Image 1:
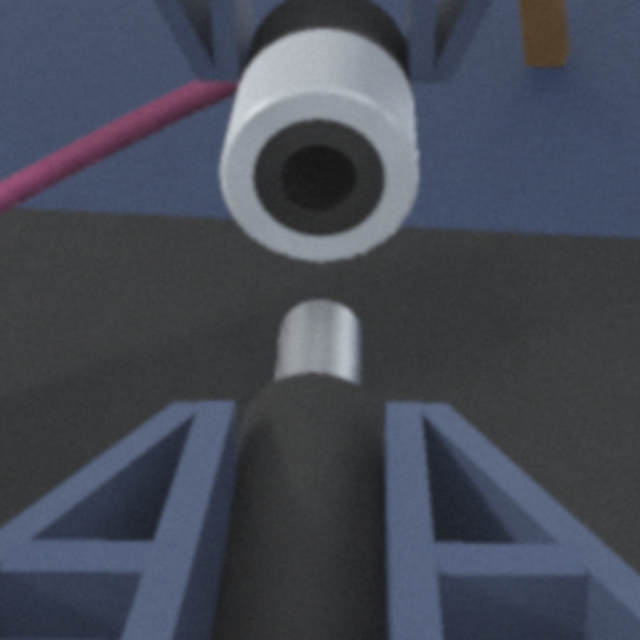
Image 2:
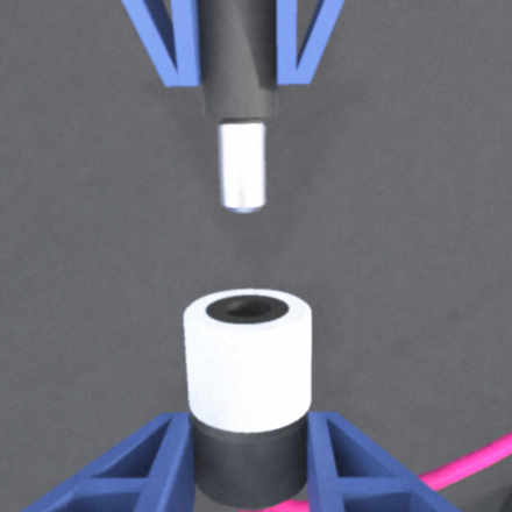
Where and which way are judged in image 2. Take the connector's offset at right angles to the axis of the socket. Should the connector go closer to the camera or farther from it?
Closer
